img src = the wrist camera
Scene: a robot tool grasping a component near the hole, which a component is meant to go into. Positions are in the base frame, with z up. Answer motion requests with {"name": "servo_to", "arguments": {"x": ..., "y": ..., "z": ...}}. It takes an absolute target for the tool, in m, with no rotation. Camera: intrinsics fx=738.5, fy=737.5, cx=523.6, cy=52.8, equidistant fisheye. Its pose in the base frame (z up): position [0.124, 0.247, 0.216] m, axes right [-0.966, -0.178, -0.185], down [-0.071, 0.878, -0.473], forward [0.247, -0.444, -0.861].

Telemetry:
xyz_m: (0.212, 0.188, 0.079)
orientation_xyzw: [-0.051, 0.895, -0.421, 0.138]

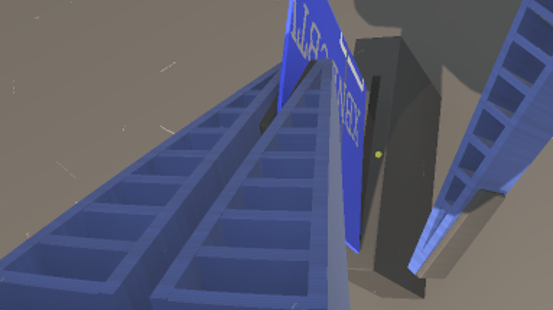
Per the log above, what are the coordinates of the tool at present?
(0.212, 0.188, 0.079)
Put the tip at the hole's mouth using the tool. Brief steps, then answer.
Now at (0.212, 0.188, 0.079)
Move by (0.001, -0.005, -0.003)
x: 0.212 + 0.001 = 0.213
y: 0.188 - 0.005 = 0.183
z: 0.079 - 0.003 = 0.076
Answer: {"name": "servo_to", "arguments": {"x": 0.213, "y": 0.183, "z": 0.076}}
